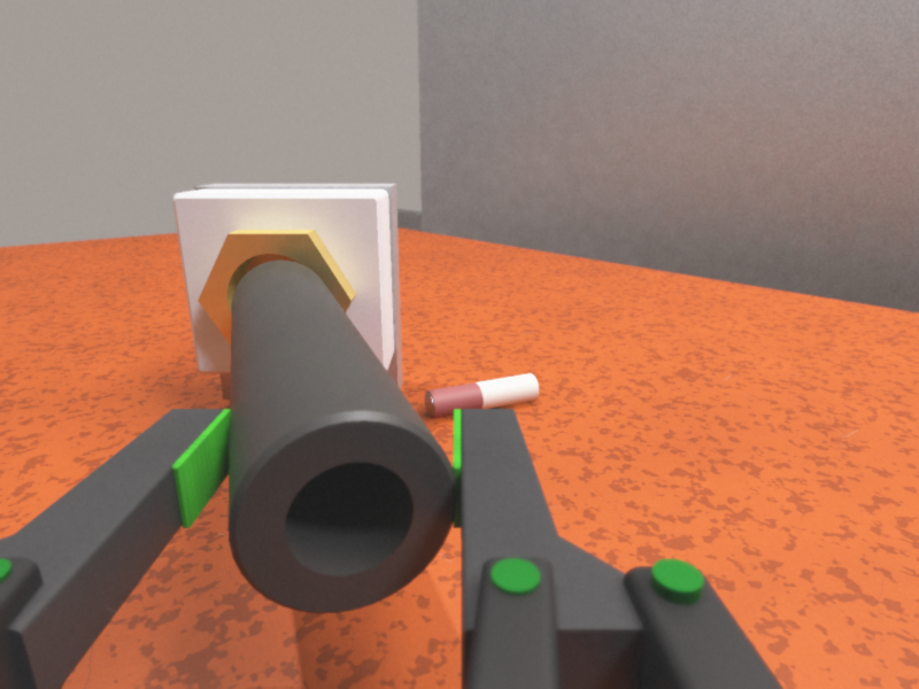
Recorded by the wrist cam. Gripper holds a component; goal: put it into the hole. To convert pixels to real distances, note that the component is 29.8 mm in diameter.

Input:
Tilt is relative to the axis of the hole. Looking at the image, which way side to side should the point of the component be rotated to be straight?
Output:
Right
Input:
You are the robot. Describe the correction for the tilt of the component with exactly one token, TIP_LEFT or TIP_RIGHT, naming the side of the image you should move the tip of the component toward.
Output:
TIP_RIGHT
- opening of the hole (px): [274, 300]
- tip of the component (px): [282, 307]
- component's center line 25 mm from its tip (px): [289, 328]
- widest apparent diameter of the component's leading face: 99 px
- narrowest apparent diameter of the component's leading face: 92 px
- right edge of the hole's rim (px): [321, 300]
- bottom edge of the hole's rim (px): [279, 345]
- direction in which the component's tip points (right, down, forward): [-0.34, -0.28, 0.90]
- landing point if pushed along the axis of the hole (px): [289, 301]
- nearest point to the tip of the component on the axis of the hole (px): [267, 306]
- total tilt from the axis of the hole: 20°
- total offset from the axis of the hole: 4.7 mm
